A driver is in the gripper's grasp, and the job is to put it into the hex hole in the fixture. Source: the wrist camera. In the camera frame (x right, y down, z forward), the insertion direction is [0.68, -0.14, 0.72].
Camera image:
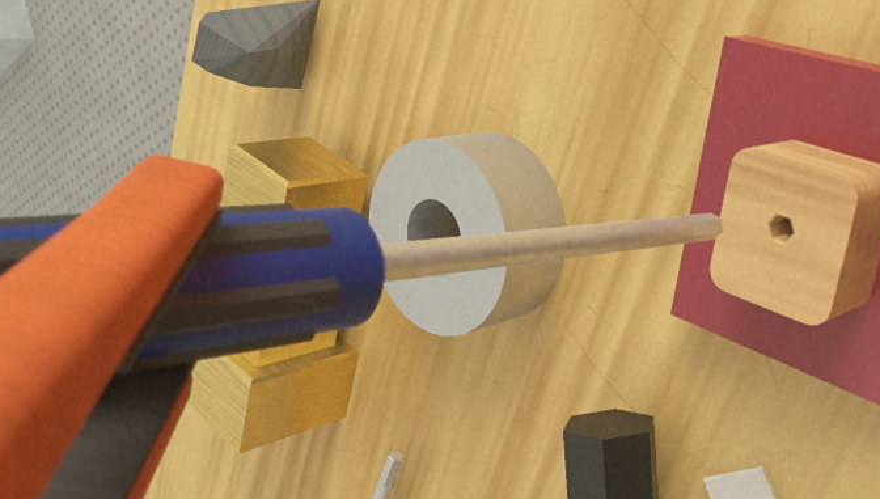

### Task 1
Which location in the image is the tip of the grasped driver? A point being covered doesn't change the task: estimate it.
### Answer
[713, 226]

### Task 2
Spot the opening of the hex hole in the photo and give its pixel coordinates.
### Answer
[780, 229]

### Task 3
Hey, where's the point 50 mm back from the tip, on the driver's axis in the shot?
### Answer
[526, 247]

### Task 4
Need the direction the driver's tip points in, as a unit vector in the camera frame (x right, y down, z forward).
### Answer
[0.67, -0.06, 0.74]

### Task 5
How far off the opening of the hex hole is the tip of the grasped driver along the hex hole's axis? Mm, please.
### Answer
11.5 mm

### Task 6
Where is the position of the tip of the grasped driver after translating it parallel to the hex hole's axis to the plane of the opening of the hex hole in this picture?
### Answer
[747, 217]

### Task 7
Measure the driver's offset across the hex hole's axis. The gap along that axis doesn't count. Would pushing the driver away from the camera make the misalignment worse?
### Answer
Yes

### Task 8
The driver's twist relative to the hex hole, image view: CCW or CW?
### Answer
CW

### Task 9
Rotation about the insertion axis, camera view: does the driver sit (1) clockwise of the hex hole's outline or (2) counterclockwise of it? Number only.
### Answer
1

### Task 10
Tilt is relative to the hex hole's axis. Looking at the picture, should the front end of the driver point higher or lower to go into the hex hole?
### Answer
higher

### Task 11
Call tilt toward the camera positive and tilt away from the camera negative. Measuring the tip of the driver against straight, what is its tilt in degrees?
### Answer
-2.7°

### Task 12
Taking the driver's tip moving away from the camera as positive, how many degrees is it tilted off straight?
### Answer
2.7°
